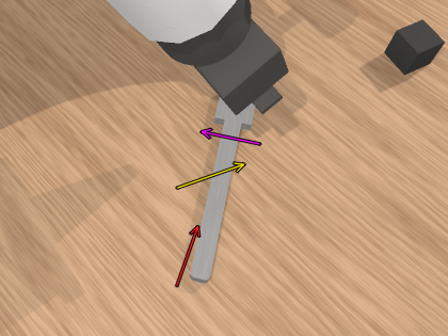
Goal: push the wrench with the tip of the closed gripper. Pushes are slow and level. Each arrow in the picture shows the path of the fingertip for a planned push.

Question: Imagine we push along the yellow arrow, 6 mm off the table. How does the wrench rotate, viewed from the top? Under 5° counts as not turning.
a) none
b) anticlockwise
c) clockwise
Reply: b
